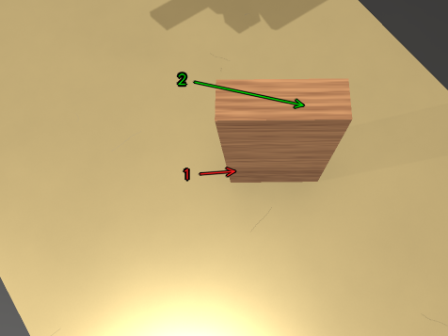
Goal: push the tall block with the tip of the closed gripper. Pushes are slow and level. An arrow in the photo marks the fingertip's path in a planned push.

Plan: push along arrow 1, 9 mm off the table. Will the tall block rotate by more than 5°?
No
